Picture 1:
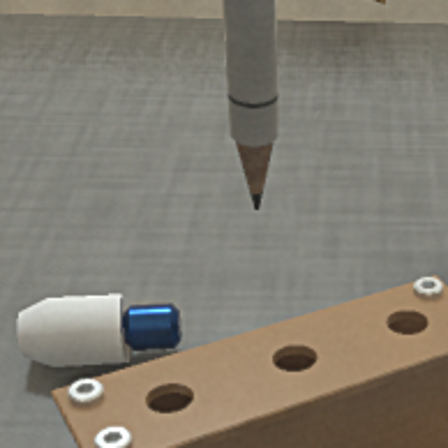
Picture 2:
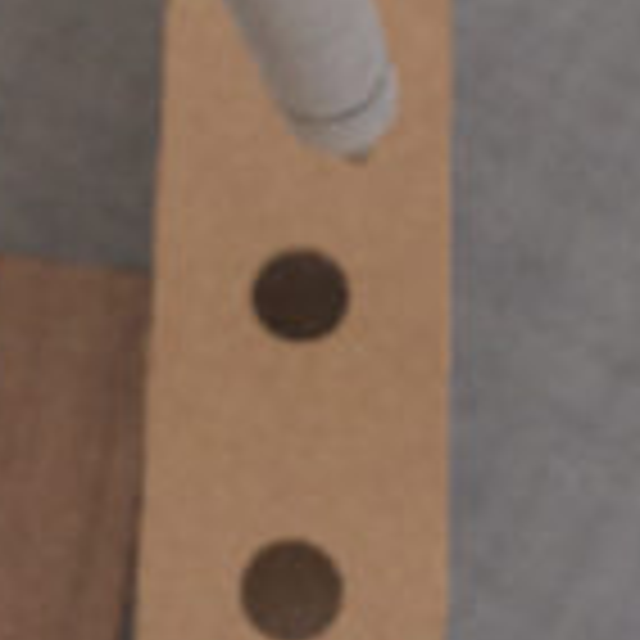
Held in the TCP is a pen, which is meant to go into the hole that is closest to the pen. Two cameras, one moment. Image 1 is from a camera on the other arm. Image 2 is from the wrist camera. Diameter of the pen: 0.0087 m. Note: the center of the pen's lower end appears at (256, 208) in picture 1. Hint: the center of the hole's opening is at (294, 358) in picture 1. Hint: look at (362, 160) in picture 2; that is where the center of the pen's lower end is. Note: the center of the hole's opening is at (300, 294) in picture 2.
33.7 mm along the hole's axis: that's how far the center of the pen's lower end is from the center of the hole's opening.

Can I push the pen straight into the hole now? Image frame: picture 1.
No. Tilt the pen's tail end 2 degrees left and 6 degrees farther from the camera, pivoting on its lower end. Move the pen 5 mm right and 3 mm closer to the camera. Then slide it straight in.
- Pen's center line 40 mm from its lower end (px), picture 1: (249, 9)
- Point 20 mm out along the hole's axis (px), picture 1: (289, 277)
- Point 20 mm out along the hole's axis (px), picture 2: (296, 243)
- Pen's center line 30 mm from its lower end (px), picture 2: (312, 34)
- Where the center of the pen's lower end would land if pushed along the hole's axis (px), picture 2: (357, 258)
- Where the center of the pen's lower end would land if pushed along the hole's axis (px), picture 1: (268, 349)
